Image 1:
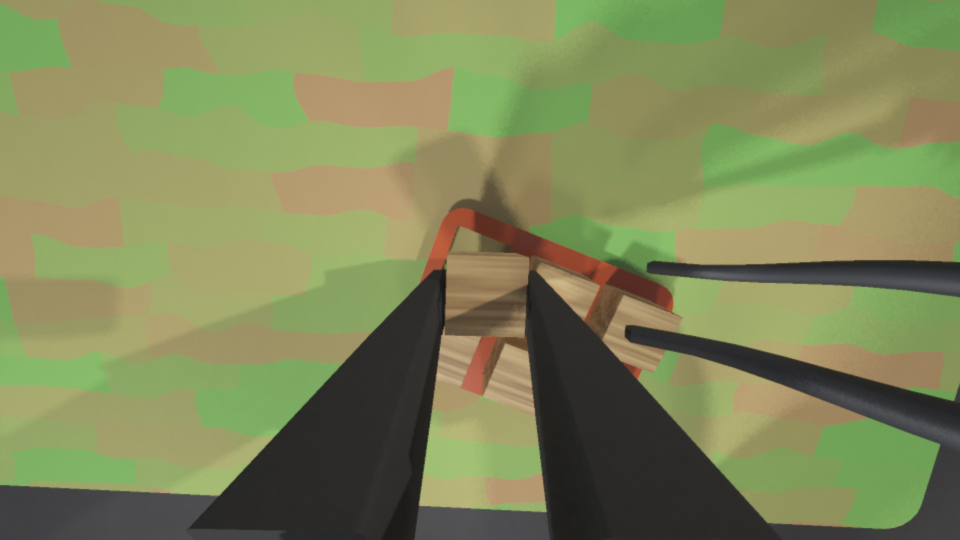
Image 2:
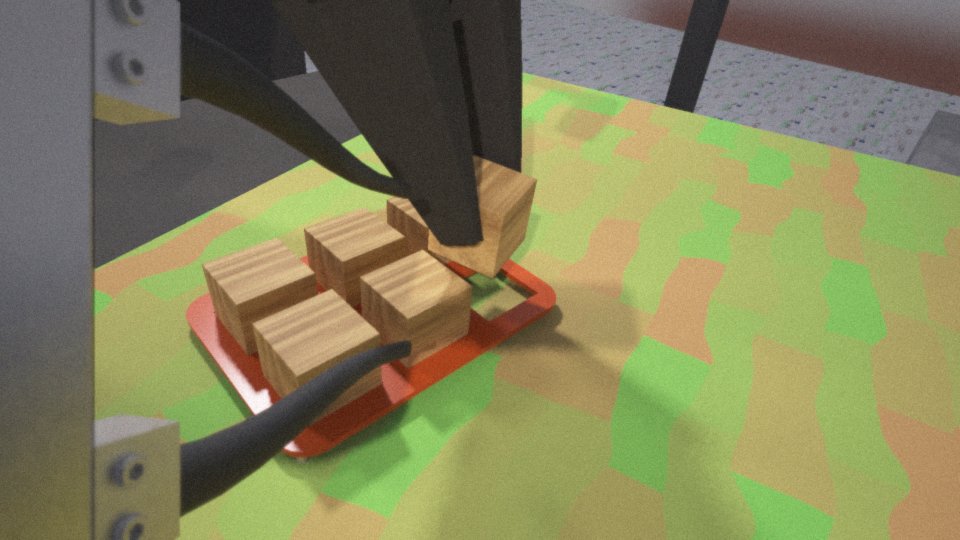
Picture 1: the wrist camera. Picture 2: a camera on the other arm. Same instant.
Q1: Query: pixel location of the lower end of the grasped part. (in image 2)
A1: (477, 244)

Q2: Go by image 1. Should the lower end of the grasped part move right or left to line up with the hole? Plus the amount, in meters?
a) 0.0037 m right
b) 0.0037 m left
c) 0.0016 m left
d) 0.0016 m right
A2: b

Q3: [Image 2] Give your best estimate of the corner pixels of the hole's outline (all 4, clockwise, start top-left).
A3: (441, 284), (490, 260), (538, 292), (489, 321)

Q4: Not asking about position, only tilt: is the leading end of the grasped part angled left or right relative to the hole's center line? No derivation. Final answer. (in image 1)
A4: left

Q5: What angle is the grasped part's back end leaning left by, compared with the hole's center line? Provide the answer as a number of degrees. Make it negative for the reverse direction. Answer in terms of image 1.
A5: -4

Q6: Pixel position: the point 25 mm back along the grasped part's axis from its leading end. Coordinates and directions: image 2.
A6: (484, 192)

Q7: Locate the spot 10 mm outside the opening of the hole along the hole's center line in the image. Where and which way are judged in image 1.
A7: (474, 266)

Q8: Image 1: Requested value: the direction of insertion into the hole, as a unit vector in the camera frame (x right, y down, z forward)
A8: [0.02, -0.17, 0.99]

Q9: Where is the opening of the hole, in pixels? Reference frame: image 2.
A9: (489, 288)

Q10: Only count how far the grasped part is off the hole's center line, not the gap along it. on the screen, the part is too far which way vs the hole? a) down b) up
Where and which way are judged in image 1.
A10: a

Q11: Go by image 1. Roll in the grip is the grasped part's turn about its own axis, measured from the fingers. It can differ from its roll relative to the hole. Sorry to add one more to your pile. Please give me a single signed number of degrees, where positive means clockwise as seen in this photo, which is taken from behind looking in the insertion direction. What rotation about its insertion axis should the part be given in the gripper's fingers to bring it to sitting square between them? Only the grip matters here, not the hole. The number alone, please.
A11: -2

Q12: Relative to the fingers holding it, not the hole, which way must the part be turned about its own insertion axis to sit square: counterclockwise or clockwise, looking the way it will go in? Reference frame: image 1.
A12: Counterclockwise

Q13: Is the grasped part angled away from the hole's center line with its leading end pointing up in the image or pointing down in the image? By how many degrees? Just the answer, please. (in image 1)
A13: down, 4°

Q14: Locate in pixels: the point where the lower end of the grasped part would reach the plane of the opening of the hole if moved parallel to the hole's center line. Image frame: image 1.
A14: (482, 274)

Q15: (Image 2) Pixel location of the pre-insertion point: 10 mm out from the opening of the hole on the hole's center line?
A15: (492, 270)

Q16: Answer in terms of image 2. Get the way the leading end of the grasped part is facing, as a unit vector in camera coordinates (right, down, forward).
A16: [-0.11, 0.74, 0.66]

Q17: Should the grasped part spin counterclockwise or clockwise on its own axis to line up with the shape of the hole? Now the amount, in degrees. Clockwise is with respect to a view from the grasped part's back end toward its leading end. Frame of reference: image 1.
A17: clockwise, 19°

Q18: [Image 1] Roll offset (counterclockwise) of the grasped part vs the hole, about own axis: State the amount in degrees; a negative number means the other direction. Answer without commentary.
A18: 19

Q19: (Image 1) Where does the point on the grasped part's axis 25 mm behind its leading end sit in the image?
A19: (485, 294)

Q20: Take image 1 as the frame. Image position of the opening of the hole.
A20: (474, 263)

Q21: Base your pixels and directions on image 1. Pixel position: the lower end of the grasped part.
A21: (481, 284)

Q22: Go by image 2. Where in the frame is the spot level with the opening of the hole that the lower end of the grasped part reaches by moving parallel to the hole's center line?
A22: (473, 288)
